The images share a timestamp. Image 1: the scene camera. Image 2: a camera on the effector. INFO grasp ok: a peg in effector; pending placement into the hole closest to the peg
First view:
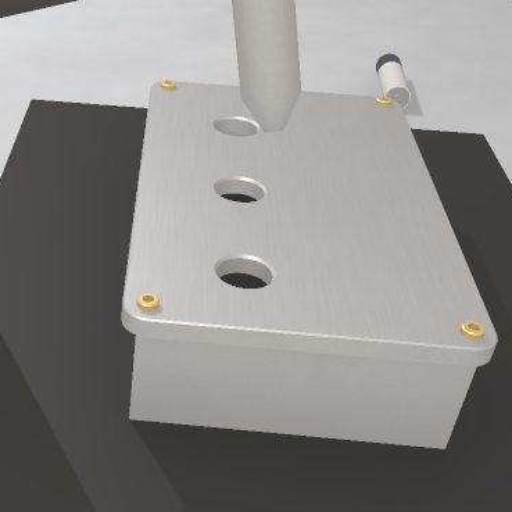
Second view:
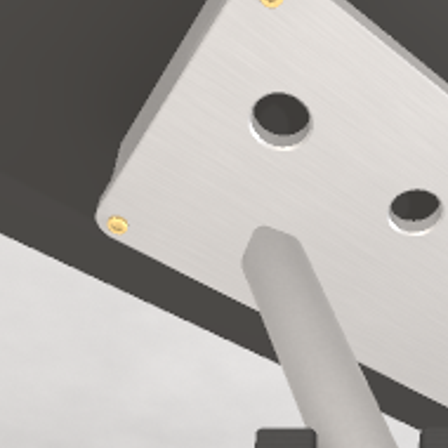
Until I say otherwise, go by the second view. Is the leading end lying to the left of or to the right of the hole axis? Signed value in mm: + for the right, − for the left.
-1.8
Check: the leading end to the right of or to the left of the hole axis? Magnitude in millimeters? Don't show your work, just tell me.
1.8 mm left
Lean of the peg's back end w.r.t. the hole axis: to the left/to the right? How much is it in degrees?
19° right
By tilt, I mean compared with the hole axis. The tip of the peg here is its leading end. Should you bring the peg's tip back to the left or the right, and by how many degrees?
The right, 19°
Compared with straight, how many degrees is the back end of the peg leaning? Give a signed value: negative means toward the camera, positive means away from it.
-4°
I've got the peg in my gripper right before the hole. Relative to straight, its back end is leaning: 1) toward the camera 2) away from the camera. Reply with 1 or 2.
1
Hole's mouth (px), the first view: (244,271)
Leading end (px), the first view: (274,130)
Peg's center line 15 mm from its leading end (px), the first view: (267,53)
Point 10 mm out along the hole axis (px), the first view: (251,233)
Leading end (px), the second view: (262,234)
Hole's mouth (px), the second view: (280,122)
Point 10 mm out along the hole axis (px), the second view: (278,151)
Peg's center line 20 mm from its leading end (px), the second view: (293,306)
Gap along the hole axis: 35.4 mm
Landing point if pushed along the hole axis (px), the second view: (272,121)
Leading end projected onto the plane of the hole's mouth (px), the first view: (249,275)
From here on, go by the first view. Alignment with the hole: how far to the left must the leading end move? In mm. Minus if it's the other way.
1.2
